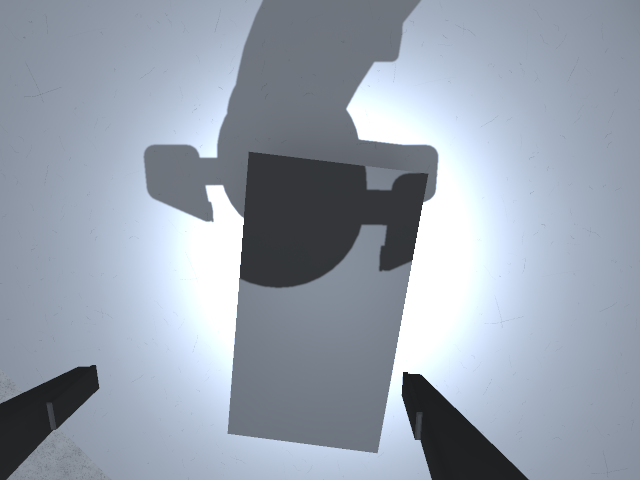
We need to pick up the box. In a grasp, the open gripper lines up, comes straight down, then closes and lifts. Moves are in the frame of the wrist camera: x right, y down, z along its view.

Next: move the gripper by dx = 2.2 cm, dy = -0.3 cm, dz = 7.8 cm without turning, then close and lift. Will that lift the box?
Yes.

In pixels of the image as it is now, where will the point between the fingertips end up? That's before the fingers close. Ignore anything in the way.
(318, 317)

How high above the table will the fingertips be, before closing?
5.9 cm
